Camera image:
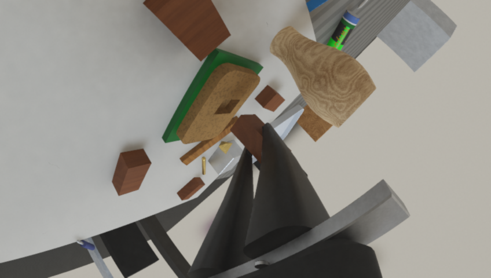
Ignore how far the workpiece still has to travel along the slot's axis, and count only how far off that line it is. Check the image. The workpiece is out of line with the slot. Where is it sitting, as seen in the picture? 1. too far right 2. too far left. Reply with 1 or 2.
1
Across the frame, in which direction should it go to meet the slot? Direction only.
left
